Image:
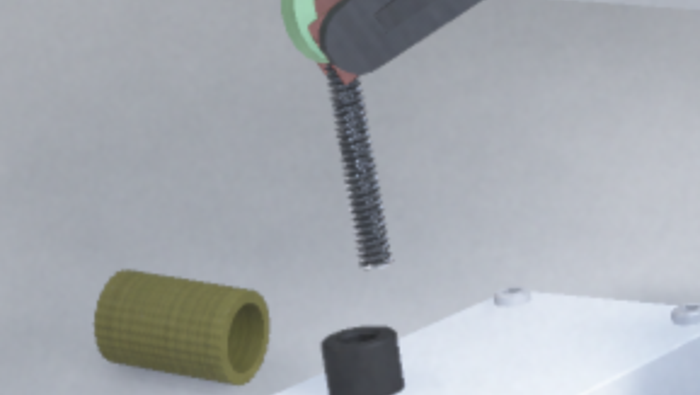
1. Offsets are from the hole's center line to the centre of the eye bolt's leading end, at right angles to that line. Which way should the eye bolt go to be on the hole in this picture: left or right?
left
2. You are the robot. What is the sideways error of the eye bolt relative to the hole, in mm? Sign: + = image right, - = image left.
+4.0 mm
